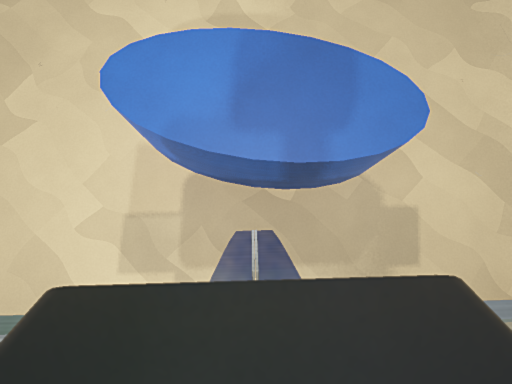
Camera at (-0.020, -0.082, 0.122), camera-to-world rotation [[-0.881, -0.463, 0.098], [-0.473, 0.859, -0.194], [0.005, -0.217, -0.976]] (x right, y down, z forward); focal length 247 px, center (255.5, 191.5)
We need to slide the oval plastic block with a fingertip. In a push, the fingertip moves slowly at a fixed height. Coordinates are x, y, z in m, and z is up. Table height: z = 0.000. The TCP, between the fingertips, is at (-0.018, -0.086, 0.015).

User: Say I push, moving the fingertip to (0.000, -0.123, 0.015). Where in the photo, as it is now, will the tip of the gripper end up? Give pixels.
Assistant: (257, 144)

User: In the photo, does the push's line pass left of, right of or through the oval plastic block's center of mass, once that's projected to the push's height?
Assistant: Through it

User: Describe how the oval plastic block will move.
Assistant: It slides along with almost no turn.

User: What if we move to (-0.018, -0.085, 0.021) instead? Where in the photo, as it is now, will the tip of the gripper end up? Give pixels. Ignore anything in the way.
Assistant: (253, 237)
